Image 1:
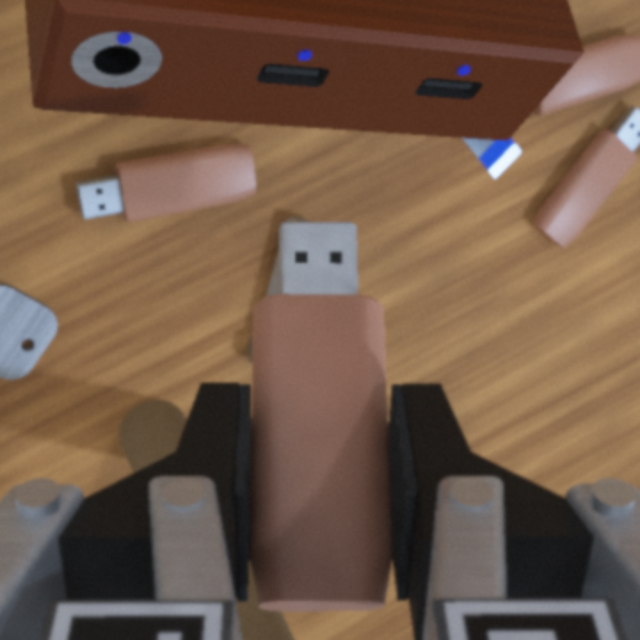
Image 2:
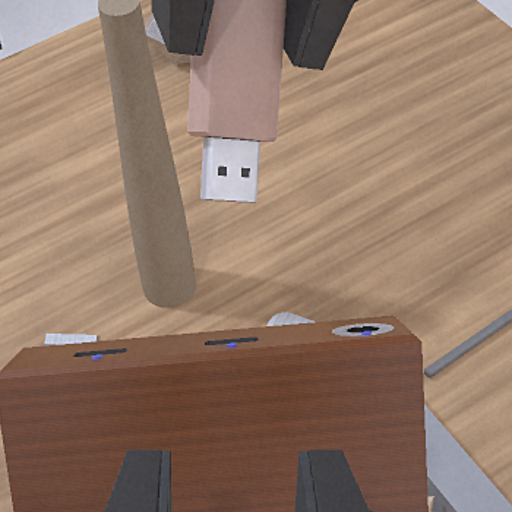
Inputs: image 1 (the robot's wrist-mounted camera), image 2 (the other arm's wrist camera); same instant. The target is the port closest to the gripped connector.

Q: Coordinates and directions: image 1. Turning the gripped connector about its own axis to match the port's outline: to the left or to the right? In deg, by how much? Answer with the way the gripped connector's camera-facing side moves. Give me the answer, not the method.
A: Right, 18°

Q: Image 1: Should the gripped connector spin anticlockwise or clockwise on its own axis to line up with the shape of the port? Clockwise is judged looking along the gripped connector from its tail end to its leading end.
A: Clockwise

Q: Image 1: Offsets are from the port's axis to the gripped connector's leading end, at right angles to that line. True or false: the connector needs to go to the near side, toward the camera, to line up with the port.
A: False

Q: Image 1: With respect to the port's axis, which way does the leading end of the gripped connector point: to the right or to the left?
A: Right

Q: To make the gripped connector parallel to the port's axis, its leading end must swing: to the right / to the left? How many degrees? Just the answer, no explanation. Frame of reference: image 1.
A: Left, 9°

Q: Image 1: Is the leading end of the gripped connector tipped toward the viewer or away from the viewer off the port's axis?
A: Away

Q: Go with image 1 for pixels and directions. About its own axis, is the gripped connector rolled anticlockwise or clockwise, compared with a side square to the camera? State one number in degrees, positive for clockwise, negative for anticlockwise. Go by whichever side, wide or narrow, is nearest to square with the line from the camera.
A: +2
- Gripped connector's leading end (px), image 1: (317, 229)
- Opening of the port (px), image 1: (293, 75)
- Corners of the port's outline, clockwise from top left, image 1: (264, 62), (331, 68), (320, 87), (254, 82)
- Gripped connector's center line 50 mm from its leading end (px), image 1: (321, 594)
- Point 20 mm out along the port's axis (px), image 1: (314, 189)
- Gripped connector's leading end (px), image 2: (228, 201)
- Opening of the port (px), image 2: (231, 341)
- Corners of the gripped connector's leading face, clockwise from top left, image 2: (198, 199), (250, 202), (257, 203), (205, 200)
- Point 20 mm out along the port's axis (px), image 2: (222, 242)
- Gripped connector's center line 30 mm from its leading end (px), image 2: (238, 38)
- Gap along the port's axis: 27.9 mm
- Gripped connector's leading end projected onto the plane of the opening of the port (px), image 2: (240, 342)
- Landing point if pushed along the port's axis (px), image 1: (287, 65)

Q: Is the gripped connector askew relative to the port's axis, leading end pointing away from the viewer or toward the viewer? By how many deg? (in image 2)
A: Toward, 2°

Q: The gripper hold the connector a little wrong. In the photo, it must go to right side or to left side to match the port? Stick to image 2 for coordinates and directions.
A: Left side

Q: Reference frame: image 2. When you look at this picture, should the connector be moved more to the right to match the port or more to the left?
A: left
